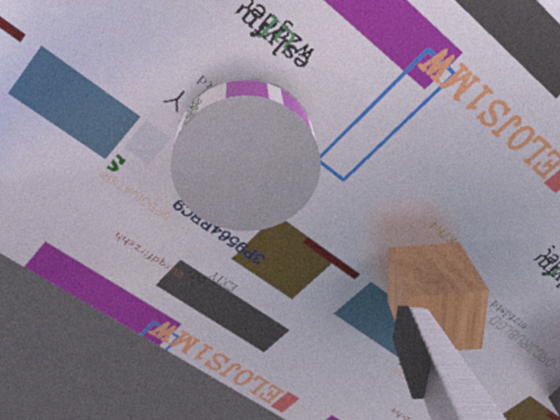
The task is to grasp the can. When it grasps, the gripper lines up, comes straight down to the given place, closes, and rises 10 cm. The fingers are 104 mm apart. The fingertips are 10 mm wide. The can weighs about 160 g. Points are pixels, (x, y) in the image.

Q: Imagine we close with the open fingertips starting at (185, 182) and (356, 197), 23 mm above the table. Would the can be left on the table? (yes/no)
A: yes
